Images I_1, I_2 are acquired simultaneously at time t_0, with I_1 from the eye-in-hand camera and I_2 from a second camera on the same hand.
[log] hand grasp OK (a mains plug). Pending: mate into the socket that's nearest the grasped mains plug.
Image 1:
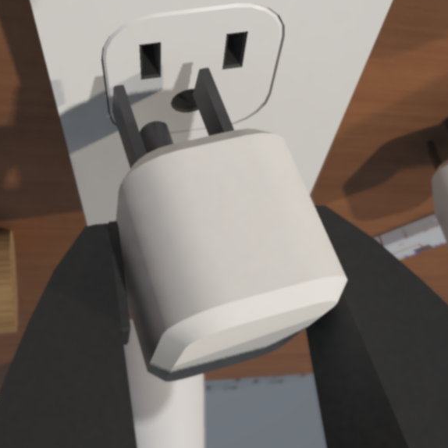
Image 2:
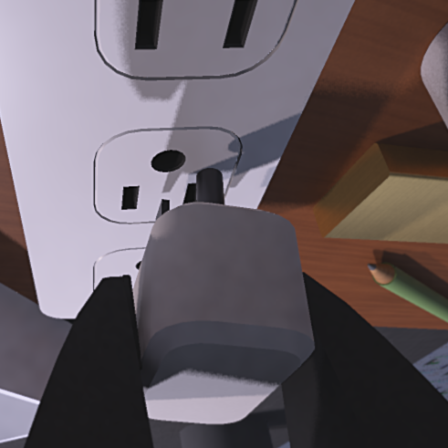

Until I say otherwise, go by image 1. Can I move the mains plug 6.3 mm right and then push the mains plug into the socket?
No. Tilt the mains plug's tail end 8.2 degrees left and 5.5 degrees towards the camera, pivoting on its tip. Twist it 5.3 degrees counterclockwise, as seen from its tail end. Then make that move, and push it straight in.
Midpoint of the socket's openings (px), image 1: (191, 78)
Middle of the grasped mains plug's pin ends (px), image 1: (155, 107)
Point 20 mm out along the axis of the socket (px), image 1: (215, 188)
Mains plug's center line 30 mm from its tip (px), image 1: (220, 290)
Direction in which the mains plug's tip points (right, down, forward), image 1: [-0.27, -0.87, 0.41]
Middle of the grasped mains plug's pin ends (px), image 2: (200, 195)
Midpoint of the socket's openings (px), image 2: (164, 181)
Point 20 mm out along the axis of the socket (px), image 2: (180, 273)
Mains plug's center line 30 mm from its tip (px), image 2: (207, 342)
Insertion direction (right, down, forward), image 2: [-0.12, -0.86, 0.49]
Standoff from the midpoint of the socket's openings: 4.3 mm
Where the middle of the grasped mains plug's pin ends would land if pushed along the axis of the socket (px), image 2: (196, 177)
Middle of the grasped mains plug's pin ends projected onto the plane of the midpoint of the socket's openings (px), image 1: (151, 85)
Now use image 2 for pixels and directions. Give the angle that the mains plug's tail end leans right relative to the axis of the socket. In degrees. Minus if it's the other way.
-7.4
